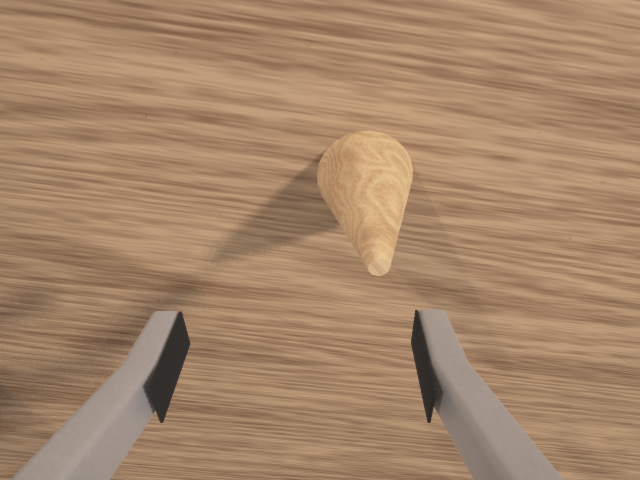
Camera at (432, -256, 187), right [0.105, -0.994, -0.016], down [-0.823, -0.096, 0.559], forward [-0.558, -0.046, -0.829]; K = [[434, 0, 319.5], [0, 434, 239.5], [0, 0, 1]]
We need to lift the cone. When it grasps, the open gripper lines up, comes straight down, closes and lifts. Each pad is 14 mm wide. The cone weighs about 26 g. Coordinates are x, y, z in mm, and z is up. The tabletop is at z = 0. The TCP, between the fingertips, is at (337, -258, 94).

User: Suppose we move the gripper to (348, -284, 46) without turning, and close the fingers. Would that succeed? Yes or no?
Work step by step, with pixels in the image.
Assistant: Open fingertips: (286, 222) and (466, 220)
Their height above the table: 46 mm
Way in: clear.
The fingers overlap it by 24 mm from their tips.
Width at the pads: 19 mm
Once gripped, the pads press on it about 15° from head-on.
Weight: about 26 g
Center of mass: (367, 197), 3 mm horizontally from the middle of where it's gripped
The pads can hold that.
Answer: Yes
